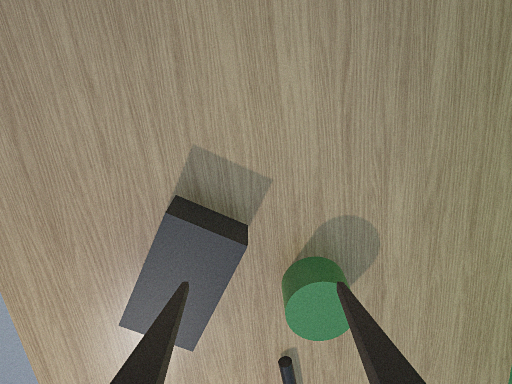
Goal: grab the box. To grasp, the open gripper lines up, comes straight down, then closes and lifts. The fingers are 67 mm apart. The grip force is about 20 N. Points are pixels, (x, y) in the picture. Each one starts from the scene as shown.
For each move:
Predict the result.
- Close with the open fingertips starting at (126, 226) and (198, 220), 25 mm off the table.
A finger hits the box on the way in.
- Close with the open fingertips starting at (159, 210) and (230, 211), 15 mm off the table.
It slips out as the fingers close.
